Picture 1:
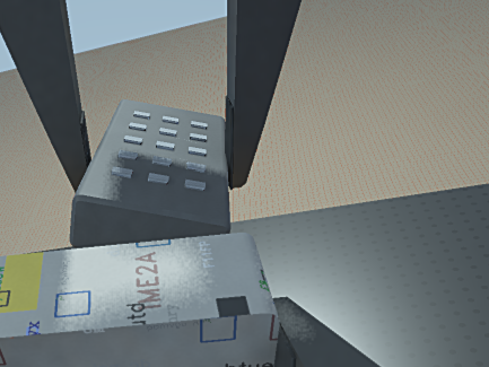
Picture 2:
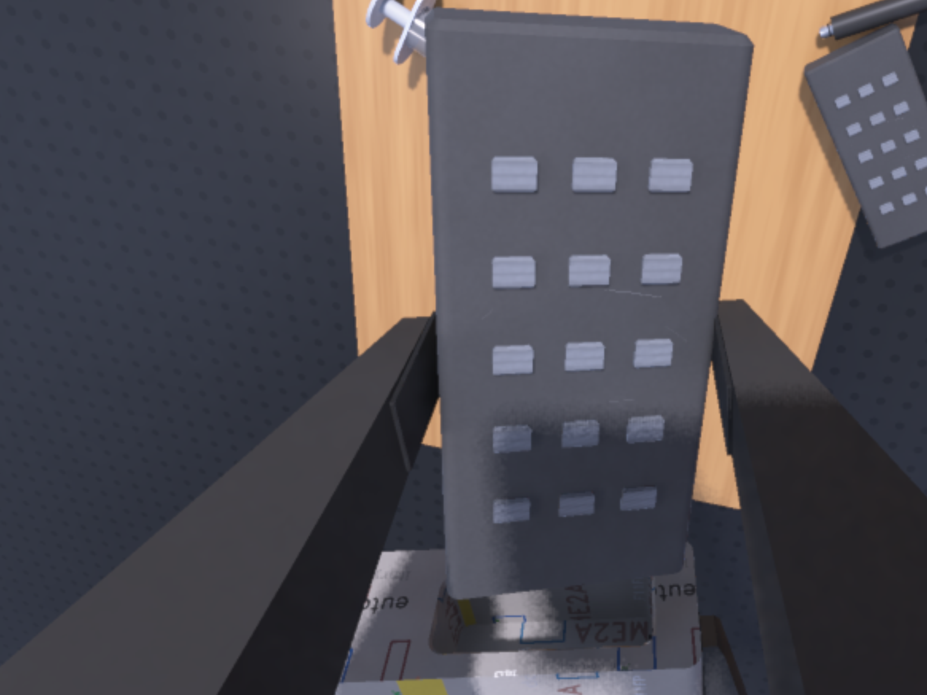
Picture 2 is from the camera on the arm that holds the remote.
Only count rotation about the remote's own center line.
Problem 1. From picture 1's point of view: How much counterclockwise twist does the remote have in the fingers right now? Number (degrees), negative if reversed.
-13

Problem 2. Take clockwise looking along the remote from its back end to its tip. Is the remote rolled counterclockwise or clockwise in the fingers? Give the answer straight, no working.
Counterclockwise

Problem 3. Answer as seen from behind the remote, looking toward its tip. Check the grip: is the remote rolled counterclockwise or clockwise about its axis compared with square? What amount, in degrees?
Counterclockwise, 13 deg

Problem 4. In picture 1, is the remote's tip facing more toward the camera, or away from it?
Toward

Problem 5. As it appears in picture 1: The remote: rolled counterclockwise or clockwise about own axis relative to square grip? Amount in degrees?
Clockwise, 13 deg
